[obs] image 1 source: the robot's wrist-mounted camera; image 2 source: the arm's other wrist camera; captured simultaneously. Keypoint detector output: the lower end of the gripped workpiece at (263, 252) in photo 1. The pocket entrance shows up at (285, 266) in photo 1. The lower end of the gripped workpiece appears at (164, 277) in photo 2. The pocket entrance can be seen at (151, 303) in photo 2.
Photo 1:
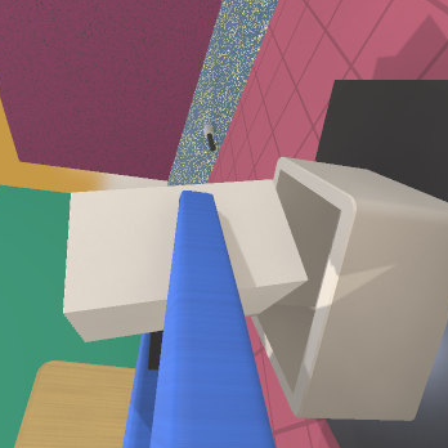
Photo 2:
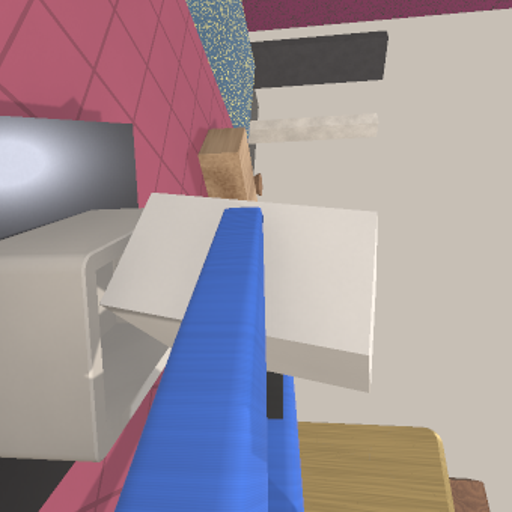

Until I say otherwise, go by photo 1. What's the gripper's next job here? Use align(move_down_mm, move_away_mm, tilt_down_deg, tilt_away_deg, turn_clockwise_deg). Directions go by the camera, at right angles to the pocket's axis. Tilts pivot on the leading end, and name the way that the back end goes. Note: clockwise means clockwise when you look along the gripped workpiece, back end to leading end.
align(2.6, -5.2, -11, 0, -41)
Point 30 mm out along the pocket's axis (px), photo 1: (160, 254)
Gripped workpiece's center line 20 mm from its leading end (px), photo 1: (186, 261)
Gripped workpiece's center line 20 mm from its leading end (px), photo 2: (249, 290)
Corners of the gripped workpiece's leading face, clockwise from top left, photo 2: (151, 192), (205, 260), (175, 350), (98, 304)
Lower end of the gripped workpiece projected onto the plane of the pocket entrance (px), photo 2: (149, 277)
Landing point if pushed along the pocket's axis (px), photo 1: (276, 254)
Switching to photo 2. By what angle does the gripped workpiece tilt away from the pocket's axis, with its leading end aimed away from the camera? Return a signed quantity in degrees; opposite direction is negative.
7
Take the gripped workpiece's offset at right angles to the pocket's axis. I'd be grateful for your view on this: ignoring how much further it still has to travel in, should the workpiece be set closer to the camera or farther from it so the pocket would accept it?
farther
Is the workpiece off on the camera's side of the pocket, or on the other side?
the camera's side
